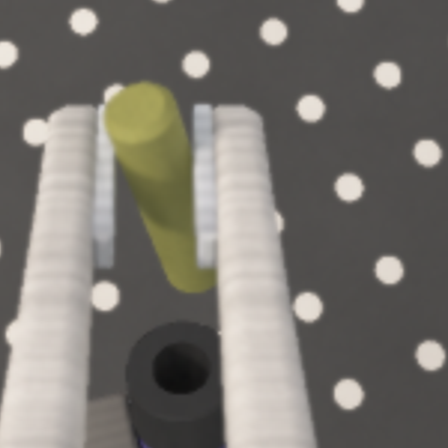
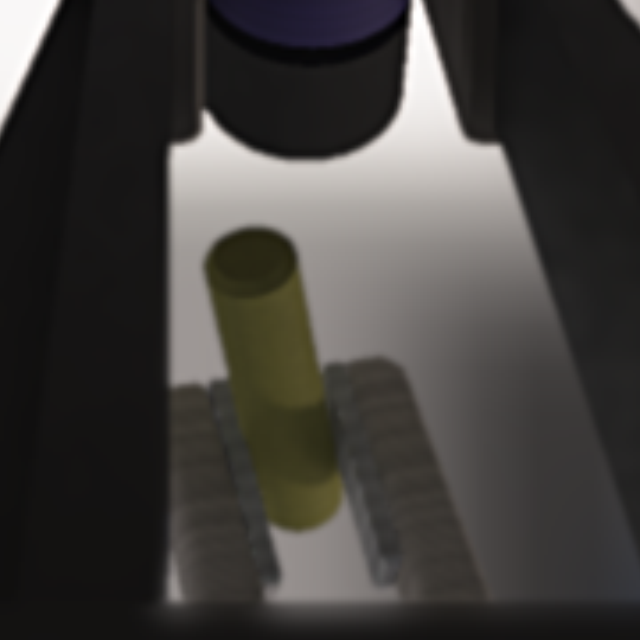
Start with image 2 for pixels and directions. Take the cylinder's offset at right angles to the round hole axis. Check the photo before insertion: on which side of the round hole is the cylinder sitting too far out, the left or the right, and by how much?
The left, 3.3 mm
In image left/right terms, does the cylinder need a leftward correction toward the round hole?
No
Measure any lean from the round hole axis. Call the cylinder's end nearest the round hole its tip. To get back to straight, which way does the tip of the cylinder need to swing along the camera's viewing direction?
Toward the camera
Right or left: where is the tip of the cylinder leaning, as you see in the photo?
left
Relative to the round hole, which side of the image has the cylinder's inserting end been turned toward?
Left
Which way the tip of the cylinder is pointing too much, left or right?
It points too much to the left.
